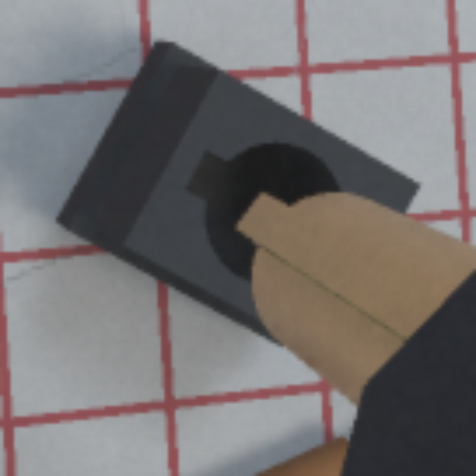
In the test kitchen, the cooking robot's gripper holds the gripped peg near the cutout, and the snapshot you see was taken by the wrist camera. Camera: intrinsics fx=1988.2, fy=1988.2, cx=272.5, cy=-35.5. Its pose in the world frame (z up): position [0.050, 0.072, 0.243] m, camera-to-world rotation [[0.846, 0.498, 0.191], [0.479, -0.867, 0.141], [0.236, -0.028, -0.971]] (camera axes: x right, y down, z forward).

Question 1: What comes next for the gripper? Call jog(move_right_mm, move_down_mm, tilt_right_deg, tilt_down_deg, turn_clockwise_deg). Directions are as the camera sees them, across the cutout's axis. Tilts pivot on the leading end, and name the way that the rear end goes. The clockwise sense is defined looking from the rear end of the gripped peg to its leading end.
jog(5.7, -1.0, 1, -2, -9)
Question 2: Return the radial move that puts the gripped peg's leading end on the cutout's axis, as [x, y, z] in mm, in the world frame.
[4.5, 3.6, 0.0]
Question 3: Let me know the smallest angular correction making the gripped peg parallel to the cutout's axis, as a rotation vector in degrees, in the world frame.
[-2, 0, 0]
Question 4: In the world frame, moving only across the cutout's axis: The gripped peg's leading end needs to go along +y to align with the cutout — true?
yes
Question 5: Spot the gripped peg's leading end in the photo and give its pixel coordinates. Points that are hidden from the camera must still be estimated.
(332, 276)
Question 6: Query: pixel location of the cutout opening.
(275, 214)
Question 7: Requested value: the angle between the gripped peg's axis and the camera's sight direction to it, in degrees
17 degrees
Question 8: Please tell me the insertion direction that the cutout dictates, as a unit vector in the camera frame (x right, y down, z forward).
[-0.24, 0.03, 0.97]
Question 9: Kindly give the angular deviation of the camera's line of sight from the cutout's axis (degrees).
15 degrees
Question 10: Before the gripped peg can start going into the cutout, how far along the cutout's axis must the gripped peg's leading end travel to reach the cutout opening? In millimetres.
Unclear when looking along the axis: probably 35 to 58 mm. A side view would help.
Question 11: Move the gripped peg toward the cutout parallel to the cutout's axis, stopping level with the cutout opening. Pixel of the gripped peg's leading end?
(222, 224)
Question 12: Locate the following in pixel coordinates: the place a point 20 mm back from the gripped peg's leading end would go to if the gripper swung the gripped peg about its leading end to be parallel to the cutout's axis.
(403, 309)
